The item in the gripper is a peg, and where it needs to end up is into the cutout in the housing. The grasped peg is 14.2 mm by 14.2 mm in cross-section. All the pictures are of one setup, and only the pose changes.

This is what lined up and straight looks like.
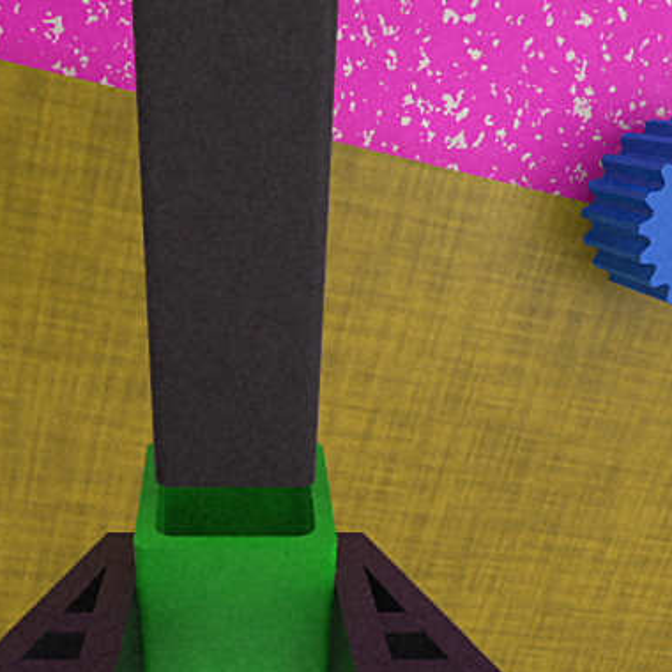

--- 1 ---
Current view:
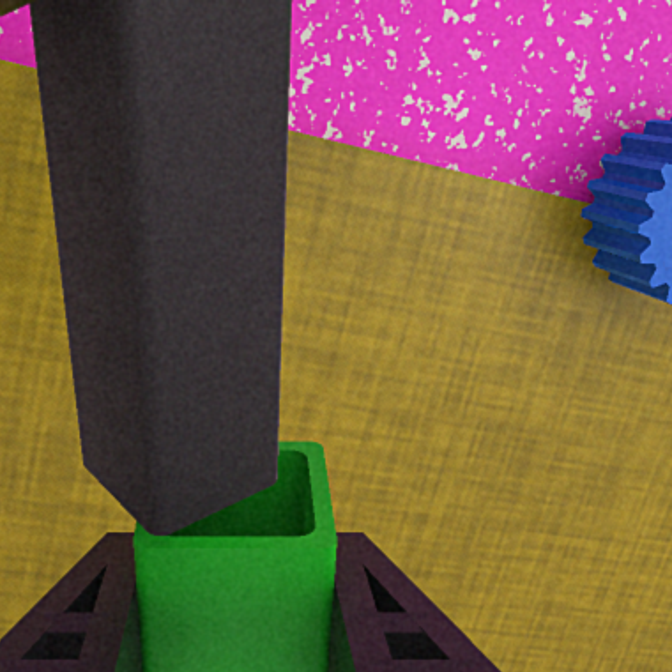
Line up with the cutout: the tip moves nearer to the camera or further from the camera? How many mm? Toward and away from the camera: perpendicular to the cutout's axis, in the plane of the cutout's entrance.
0.6 mm nearer
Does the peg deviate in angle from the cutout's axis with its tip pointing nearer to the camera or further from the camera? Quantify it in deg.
6 degrees further
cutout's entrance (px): (235, 490)
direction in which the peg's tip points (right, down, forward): [0.00, 0.81, 0.59]

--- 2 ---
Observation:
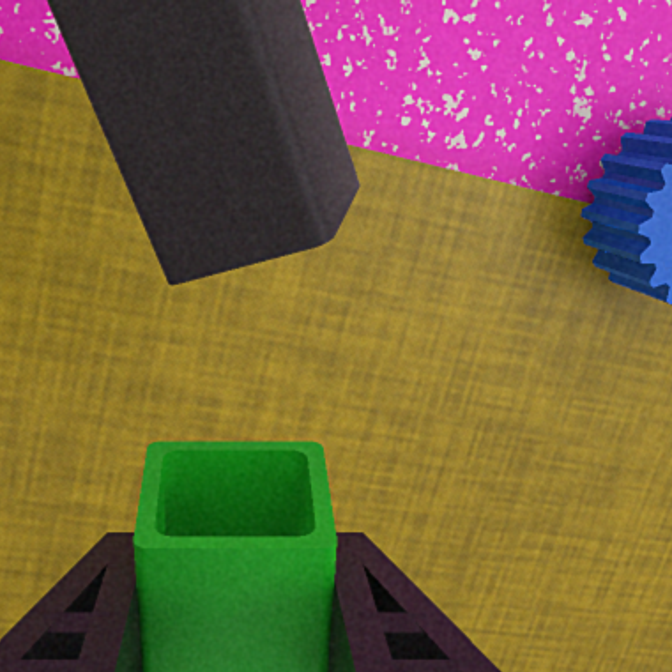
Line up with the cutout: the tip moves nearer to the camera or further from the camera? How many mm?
0.8 mm further
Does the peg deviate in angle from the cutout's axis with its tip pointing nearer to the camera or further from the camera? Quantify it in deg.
3 degrees nearer
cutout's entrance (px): (235, 490)
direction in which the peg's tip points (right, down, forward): [0.36, 0.83, 0.42]

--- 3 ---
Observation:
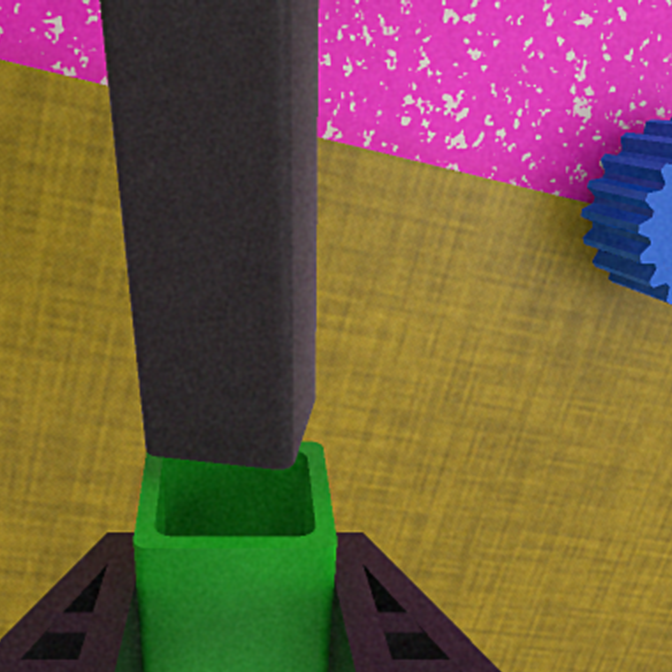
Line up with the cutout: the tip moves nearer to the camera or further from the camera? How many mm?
4.3 mm nearer
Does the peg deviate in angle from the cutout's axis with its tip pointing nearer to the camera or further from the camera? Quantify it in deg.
2 degrees further
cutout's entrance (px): (235, 490)
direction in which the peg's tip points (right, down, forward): [0.04, 0.84, 0.53]

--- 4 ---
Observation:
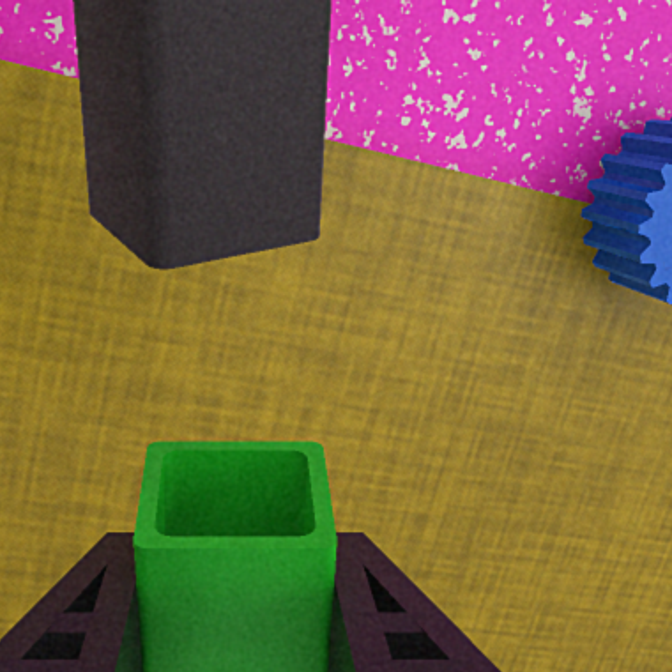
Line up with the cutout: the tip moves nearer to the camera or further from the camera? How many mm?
3.9 mm further
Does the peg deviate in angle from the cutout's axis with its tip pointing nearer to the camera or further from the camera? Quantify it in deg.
2 degrees further
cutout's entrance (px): (235, 490)
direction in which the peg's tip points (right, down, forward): [0.00, 0.85, 0.53]

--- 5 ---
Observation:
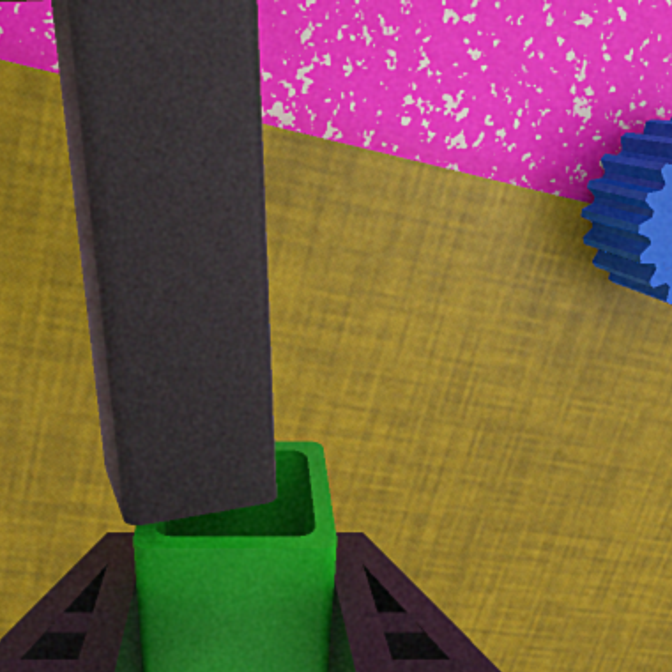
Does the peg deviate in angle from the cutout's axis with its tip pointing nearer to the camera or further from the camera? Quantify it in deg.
7 degrees nearer
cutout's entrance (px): (235, 490)
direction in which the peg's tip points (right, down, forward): [0.05, 0.92, 0.40]

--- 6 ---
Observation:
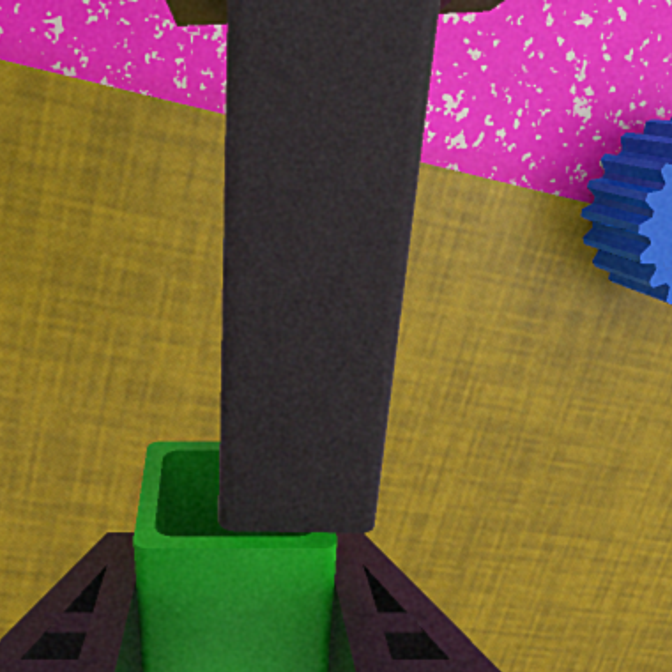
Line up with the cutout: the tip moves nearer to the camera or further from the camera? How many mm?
0.0 mm
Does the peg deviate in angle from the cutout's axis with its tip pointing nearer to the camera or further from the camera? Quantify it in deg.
2 degrees further
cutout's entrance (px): (235, 490)
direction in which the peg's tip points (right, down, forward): [-0.02, 0.84, 0.53]
